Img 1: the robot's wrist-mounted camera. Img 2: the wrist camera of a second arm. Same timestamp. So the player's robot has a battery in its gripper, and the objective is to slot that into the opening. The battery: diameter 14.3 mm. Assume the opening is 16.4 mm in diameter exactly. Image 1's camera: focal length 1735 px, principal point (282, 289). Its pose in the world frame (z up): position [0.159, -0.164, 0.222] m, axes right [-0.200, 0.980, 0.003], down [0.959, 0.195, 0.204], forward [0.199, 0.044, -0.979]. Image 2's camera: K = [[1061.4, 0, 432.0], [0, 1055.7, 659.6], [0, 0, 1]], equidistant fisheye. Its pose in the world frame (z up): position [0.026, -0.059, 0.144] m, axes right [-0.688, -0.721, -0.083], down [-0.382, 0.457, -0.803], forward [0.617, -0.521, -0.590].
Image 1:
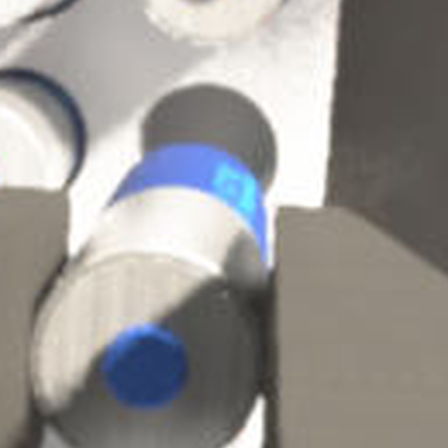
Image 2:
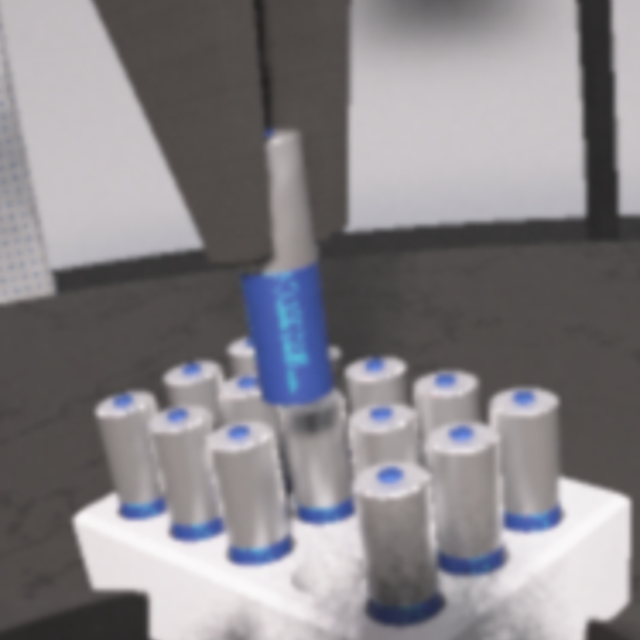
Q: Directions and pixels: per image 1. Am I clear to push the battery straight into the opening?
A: Yes. It's lined up and straight, so slide it straight in.
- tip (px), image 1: (188, 224)
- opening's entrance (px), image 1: (206, 156)
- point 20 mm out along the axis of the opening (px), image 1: (198, 182)
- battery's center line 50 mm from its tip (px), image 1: (147, 364)
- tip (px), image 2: (297, 393)
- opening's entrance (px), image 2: (328, 574)
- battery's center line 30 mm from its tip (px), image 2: (275, 243)
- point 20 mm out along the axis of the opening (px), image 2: (315, 490)
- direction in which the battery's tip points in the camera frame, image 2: [0.08, 0.80, 0.59]
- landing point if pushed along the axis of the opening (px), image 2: (325, 573)
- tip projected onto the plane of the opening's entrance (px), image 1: (207, 162)
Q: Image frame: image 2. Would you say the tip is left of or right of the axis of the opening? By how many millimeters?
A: left, 0.5 mm
